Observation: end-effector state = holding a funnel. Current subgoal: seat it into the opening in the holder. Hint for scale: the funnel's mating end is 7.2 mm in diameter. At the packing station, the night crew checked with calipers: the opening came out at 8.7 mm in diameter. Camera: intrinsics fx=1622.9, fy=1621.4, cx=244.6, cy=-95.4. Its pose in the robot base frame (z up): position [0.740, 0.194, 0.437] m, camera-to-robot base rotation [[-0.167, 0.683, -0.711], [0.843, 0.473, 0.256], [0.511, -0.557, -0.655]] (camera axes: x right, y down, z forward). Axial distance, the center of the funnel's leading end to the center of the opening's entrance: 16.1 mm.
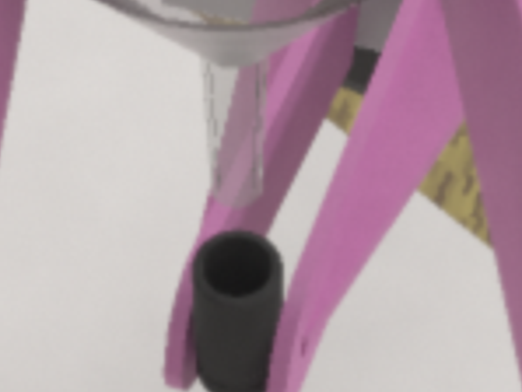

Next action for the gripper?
It's lined up and straight, so guide it straight in.
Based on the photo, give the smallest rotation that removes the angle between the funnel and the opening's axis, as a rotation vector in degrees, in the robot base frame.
[0, 0, 0]
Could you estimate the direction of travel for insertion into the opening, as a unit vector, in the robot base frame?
[0.00, 0.52, -0.85]
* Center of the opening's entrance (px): (237, 266)
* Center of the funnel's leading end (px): (236, 187)
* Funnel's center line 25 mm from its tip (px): (234, 43)
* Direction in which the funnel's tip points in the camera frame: [0.01, 0.72, 0.69]
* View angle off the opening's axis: 34 deg
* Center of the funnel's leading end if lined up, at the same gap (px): (236, 187)
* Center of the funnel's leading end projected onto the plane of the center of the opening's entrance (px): (237, 266)
